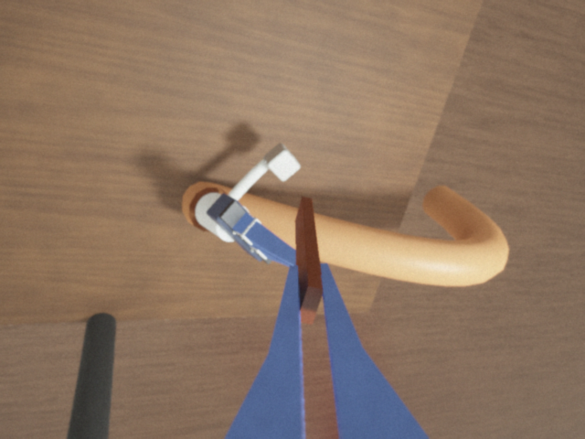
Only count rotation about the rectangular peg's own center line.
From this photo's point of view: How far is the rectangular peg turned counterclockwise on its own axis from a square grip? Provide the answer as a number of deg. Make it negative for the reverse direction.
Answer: -19
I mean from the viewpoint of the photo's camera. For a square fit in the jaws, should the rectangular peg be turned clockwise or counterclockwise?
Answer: Counterclockwise
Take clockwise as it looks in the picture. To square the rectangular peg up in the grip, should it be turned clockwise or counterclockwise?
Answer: Counterclockwise
